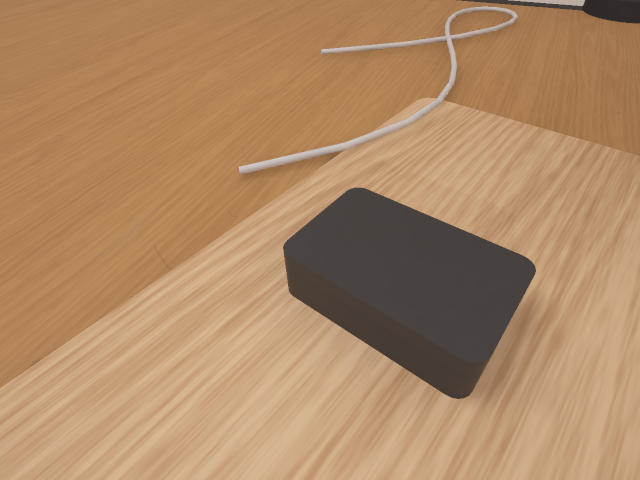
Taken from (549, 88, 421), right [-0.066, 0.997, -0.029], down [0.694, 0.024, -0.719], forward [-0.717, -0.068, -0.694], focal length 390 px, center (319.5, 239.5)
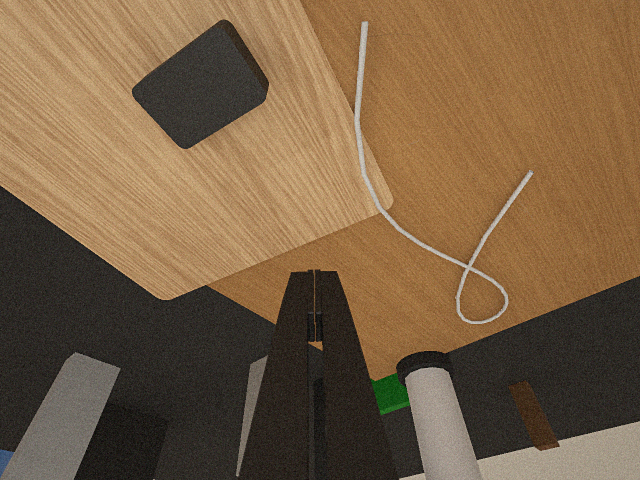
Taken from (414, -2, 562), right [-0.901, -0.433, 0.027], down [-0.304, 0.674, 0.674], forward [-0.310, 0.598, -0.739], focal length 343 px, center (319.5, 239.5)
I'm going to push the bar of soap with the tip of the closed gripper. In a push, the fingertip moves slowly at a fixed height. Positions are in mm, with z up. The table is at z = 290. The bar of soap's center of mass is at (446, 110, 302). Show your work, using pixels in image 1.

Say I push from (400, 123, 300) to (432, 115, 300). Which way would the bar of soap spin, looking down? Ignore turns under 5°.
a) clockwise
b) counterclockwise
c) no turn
Center of mass: (400, 277)
Path: (419, 206) to (409, 253)
Looking along the push, its line passes 1 mm left of the center of mass.
That leaves almost no lever to turn it.
Answer: c
